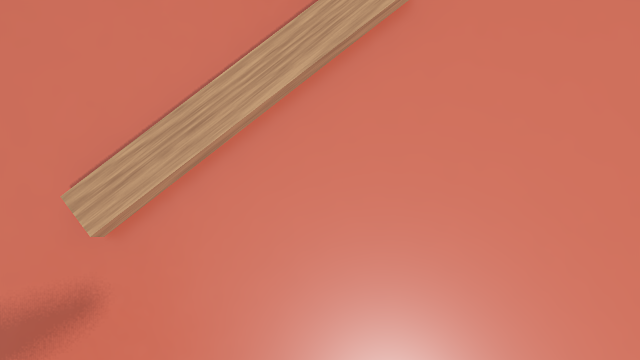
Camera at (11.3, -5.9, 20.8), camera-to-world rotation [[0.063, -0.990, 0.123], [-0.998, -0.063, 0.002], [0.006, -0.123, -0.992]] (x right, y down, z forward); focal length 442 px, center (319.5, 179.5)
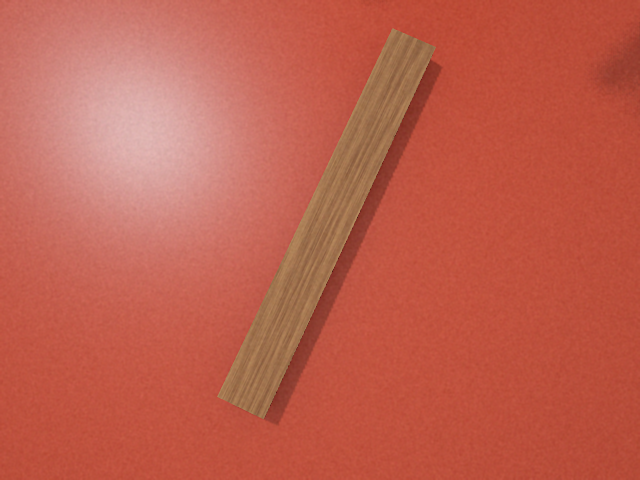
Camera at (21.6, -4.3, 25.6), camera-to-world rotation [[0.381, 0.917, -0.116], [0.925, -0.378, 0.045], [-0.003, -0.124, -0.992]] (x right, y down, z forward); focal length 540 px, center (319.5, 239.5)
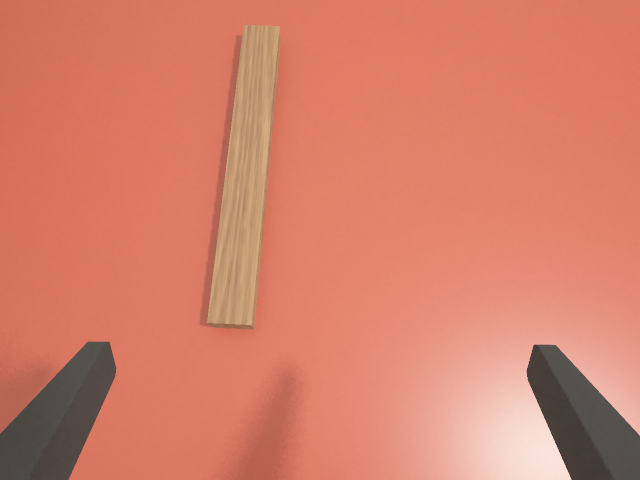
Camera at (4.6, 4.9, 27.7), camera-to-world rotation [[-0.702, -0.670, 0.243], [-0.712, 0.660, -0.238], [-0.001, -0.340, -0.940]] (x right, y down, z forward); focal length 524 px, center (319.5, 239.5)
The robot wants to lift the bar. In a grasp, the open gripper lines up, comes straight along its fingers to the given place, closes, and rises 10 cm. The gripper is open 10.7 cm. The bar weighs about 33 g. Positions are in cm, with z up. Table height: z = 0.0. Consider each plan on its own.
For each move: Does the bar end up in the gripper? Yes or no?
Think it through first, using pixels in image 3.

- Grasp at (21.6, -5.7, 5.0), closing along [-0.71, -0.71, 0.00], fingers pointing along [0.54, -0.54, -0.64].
Open fingertips: (139, 38) and (340, 39)
Their height above the table: 5.0 cm
Way in: clear.
Between the pads: nothing. They close 4.3 cm to the side of it.
Answer: No

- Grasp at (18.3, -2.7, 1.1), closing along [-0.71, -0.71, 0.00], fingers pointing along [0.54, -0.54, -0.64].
Open fingertips: (155, 150) and (341, 151)
Their height above the table: 1.1 cm
Way in: clear.
The fingers overlap it by 1.1 cm from their tips.
Width at the pads: 2.2 cm
Once gripped, the pads press on it head-on.
Weight: about 33 g
Center of mass: (248, 163)
The pads can hold that.
Answer: Yes

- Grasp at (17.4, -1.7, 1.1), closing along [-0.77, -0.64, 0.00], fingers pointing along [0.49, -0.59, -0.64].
Open fingertips: (154, 163) and (340, 180)
Their height above the table: 1.1 cm
Way in: clear.
The fingers overlap it by 1.0 cm from their tips.
Width at the pads: 2.2 cm
Once gripped, the pads press on it head-on.
Weight: about 33 g
Center of mass: (248, 163)
The pads can hold that.
Answer: Yes

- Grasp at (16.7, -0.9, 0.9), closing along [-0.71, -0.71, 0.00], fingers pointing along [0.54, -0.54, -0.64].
Open fingertips: (149, 189) and (339, 190)
Their height above the table: 0.9 cm
Way in: clear.
The fingers overlap it by 1.3 cm from their tips.
Width at the pads: 2.3 cm
Once gripped, the pads press on it head-on.
Weight: about 33 g
Center of mass: (248, 163)
The pads can hold that.
Answer: Yes

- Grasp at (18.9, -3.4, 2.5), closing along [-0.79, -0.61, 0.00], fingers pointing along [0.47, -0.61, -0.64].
Open fingertips: (154, 111) and (343, 134)
Their height above the table: 2.5 cm
Way in: clear.
Between the pads: nothing. They close 1.0 cm to the side of it.
Answer: No
